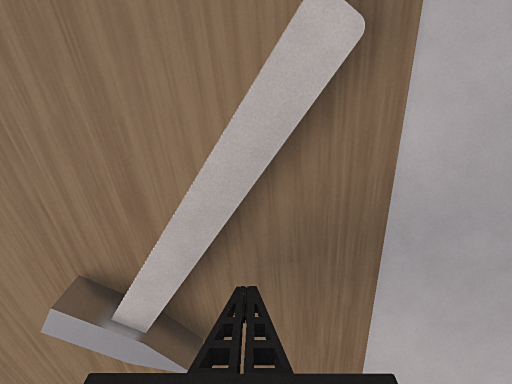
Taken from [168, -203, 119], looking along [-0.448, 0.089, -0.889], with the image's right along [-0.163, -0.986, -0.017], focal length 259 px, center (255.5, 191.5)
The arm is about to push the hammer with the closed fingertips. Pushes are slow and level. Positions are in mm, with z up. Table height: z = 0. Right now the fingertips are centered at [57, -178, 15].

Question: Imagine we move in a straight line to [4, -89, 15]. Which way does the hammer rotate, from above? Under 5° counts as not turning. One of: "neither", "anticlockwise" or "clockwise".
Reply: clockwise

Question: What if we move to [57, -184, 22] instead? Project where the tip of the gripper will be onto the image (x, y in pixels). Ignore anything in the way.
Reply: [257, 298]

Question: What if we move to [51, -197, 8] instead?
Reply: [281, 283]
